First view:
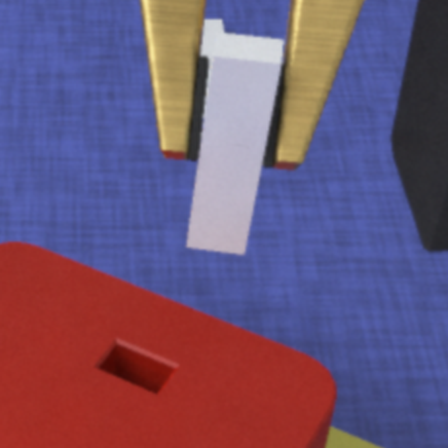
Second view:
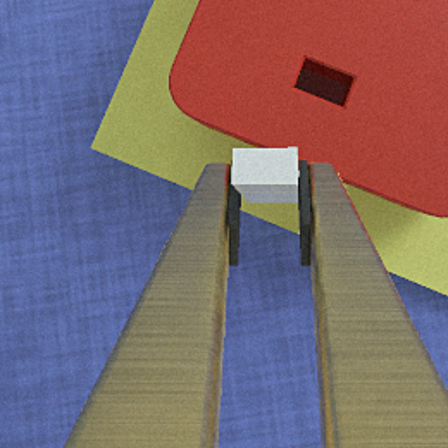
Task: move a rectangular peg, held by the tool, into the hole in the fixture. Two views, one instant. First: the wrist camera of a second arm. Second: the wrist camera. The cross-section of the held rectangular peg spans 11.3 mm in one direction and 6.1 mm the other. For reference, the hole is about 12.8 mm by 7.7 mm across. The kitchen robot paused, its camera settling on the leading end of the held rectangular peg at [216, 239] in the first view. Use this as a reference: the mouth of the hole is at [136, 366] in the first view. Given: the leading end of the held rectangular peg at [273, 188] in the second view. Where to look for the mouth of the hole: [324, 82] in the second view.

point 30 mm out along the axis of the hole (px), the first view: [143, 251]
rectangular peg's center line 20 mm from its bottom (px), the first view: [228, 167]
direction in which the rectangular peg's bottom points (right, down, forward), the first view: [0.00, 0.63, 0.78]
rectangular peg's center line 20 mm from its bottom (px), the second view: [270, 180]
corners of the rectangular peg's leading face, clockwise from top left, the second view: [248, 174], [298, 174], [298, 202], [248, 202]
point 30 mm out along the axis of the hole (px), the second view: [332, 69]
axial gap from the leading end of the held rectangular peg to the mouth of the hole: 12 mm
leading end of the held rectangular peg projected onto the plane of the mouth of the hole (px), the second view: [273, 187]
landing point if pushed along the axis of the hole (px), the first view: [211, 283]
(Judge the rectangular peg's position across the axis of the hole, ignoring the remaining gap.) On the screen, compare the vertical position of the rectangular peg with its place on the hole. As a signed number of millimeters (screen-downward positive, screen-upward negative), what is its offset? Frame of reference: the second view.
+25 mm
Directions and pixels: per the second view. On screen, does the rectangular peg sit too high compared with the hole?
No
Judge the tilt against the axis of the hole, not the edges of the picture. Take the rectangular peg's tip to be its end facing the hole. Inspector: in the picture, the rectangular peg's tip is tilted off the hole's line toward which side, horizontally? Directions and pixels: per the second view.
Right
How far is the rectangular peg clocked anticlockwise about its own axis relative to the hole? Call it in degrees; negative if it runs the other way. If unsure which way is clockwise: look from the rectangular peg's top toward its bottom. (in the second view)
22
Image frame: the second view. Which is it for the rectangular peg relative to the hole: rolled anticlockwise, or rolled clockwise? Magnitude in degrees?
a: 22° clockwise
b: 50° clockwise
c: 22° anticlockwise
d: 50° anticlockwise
c
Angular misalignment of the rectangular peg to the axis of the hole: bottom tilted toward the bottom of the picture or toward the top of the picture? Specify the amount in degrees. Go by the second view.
6° down
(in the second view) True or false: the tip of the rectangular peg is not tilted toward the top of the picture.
True
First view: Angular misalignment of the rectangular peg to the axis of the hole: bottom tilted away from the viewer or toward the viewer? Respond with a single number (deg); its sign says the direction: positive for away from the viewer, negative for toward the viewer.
6
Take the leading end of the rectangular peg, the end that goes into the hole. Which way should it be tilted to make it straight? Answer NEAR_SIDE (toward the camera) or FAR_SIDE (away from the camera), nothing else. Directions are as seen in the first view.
NEAR_SIDE
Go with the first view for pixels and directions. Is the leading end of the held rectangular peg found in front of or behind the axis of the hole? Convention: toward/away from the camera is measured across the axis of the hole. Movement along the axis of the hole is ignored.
behind
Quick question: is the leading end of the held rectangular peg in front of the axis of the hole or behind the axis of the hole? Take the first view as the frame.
behind
